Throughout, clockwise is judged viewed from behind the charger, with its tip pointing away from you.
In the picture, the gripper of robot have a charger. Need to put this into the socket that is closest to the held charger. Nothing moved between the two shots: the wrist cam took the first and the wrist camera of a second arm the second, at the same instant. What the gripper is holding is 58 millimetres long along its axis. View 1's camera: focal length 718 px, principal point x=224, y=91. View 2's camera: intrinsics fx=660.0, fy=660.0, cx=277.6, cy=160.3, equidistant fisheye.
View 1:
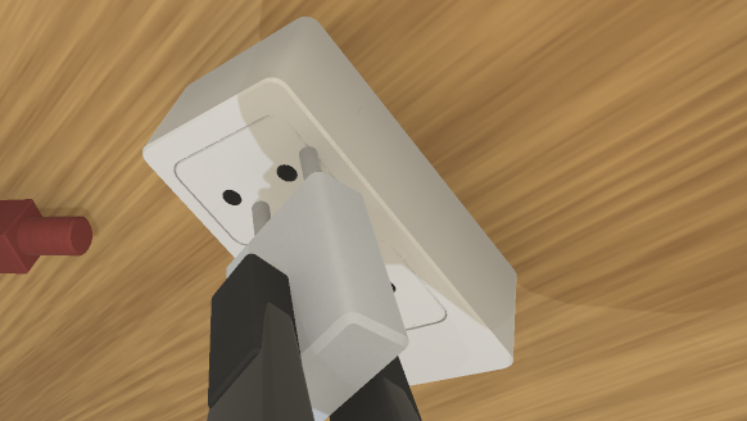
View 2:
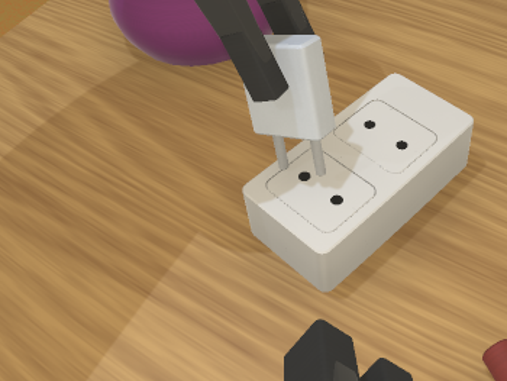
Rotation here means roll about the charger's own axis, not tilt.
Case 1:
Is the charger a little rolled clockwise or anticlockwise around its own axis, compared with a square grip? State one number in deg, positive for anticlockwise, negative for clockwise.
+1
